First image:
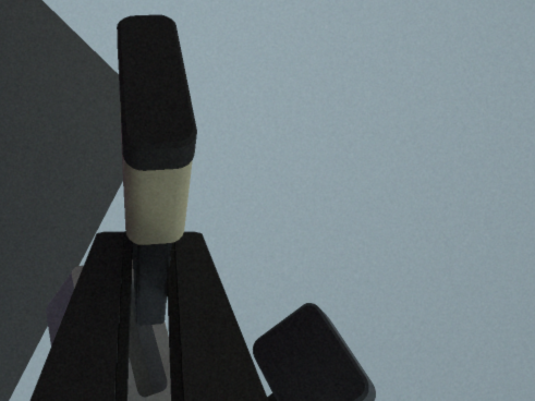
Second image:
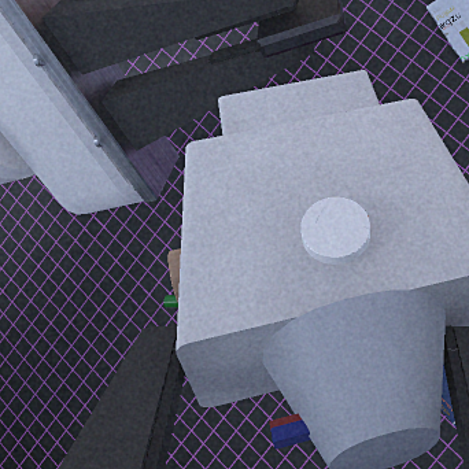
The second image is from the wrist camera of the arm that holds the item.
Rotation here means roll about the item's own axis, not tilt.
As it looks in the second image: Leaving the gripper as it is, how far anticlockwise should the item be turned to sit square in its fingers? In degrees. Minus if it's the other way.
-3
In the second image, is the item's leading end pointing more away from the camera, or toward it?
Away
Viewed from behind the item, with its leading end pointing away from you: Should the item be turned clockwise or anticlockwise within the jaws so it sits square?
Clockwise
